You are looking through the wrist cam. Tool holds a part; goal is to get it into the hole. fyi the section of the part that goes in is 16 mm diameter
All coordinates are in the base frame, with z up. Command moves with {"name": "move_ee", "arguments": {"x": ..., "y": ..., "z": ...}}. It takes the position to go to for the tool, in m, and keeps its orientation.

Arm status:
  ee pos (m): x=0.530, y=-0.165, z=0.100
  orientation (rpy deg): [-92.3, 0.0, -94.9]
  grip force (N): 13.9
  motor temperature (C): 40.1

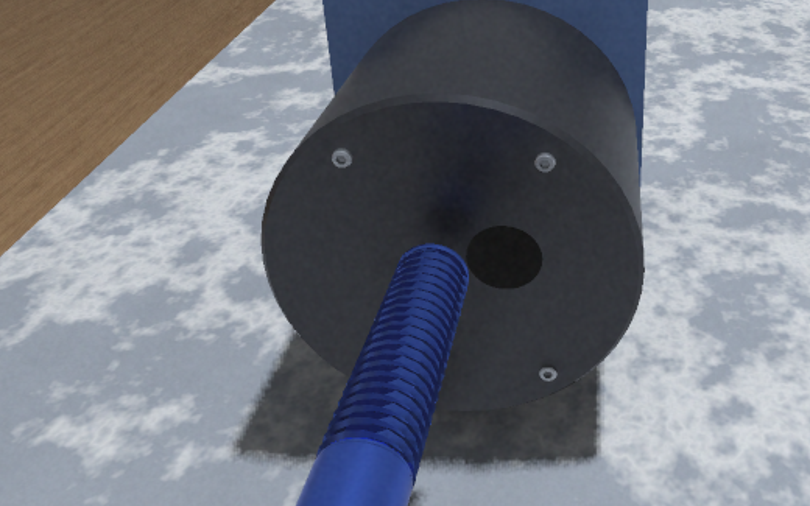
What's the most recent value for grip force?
13.9 N

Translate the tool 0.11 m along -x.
{"name": "move_ee", "arguments": {"x": 0.420, "y": -0.165, "z": 0.100}}
